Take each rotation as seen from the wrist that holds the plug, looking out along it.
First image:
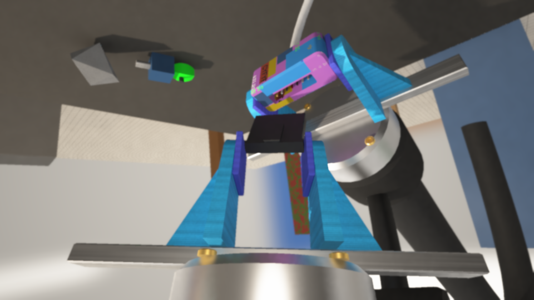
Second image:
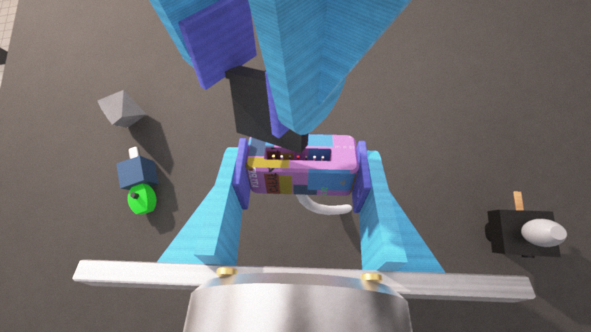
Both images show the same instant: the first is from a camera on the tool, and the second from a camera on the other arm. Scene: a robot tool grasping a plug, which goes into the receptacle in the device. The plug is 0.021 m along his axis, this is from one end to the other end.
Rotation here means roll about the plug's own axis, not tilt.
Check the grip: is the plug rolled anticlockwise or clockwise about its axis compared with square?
Anticlockwise
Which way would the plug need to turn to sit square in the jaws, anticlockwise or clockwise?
Clockwise
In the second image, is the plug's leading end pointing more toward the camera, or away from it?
Away
